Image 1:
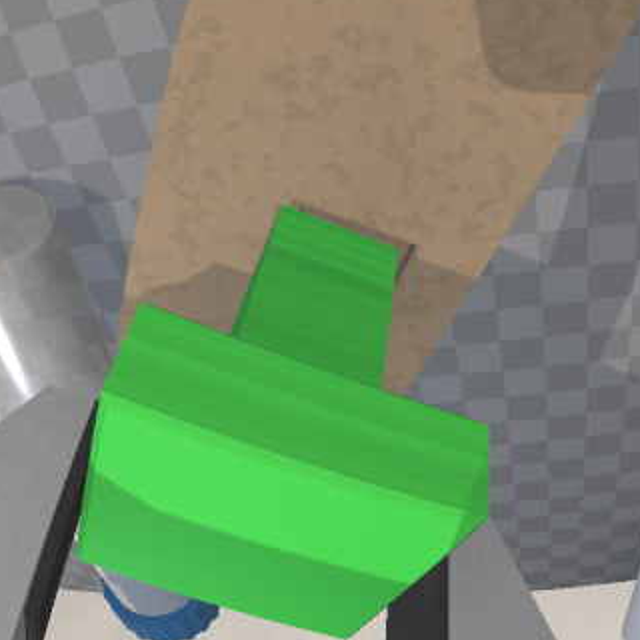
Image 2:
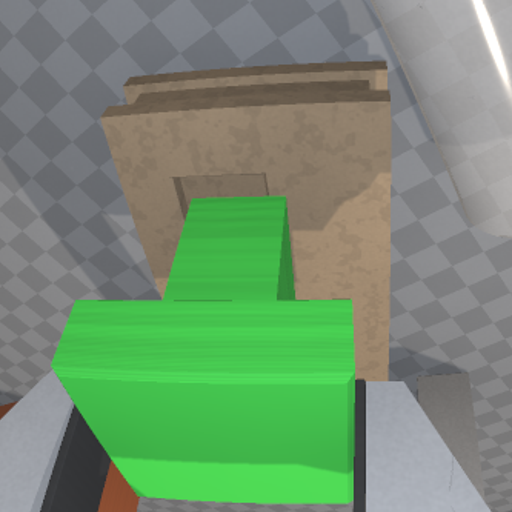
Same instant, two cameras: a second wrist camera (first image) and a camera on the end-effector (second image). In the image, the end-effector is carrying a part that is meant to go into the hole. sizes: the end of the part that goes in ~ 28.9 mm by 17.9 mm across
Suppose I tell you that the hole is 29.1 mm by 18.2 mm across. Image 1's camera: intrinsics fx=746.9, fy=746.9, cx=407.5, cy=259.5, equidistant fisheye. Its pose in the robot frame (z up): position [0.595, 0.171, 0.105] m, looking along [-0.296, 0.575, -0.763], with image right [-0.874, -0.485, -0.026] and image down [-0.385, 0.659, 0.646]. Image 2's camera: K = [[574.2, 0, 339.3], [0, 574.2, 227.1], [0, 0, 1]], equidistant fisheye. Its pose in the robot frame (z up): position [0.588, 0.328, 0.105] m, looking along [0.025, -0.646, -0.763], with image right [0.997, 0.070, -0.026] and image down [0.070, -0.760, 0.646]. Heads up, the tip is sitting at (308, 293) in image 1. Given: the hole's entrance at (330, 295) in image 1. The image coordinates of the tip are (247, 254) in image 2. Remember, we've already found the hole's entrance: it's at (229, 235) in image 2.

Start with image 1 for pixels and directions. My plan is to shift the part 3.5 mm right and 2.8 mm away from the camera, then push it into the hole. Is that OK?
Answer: No. Tilt the part's rear end 2.4° right, pivoting on its tip. Twist it 2.2° counterclockwise, as seen from its rear end. Then make that move, and push it straight in.
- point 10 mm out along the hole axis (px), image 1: (323, 340)
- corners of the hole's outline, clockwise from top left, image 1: (302, 210), (417, 248), (353, 365), (254, 336)
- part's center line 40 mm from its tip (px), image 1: (255, 517)
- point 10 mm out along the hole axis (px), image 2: (220, 269)
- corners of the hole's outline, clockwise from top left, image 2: (171, 179), (263, 175), (281, 284), (202, 284)
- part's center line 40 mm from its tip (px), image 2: (223, 427)
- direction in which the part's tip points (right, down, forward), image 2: [-0.01, -0.64, 0.77]
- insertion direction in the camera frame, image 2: [0.03, -0.65, 0.76]
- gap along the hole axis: 3.5 mm
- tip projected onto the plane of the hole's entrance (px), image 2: (249, 242)
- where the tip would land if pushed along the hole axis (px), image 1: (310, 278)
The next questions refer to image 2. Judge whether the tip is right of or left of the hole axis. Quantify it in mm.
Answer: right, 4.5 mm
